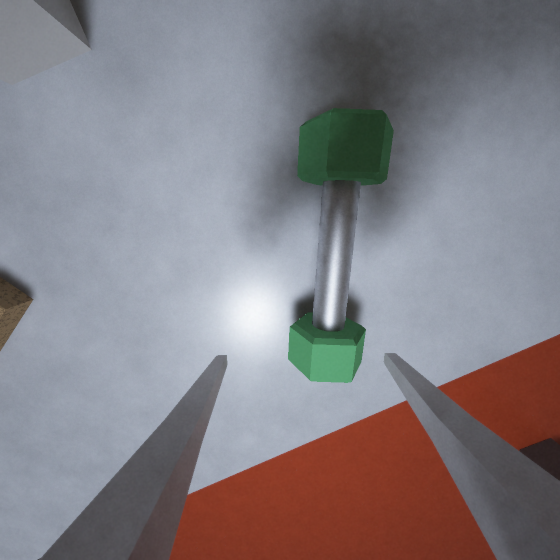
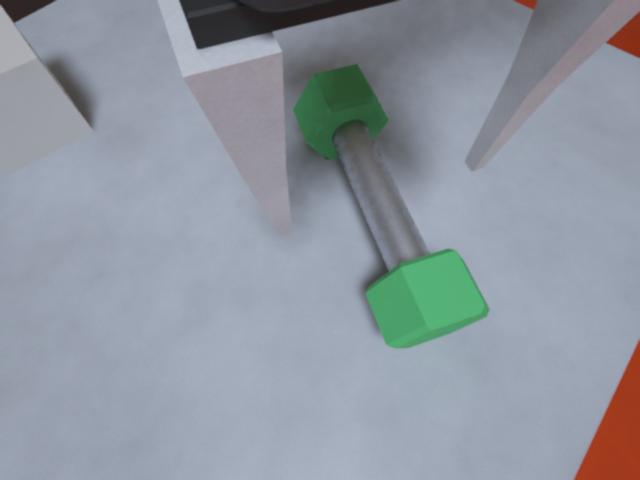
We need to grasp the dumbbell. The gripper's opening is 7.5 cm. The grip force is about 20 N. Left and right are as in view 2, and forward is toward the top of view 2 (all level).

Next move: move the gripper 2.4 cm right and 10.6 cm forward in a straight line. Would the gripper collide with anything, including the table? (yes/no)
no
